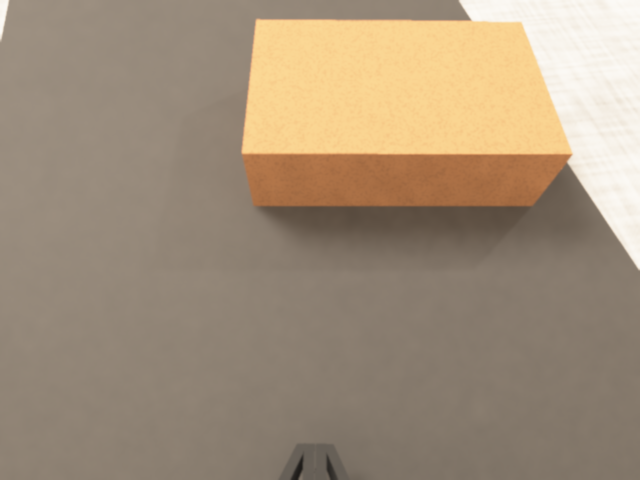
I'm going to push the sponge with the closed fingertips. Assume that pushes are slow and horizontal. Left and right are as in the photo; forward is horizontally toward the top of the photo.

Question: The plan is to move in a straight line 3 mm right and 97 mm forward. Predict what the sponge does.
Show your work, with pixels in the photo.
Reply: The push goes from (315, 451) to (324, 131).
In the photo, it goes mostly up.
The center of mass is at (391, 111). Projected to the push's height, it's at (390, 116).
The push's line passes left of the center of mass.
Pushing up, left of the center of mass, turns it clockwise.
Answer: It slides, and turns clockwise by about 20° (seen from above).

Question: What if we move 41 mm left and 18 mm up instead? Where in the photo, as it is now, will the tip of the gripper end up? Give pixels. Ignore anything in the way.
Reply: (95, 445)
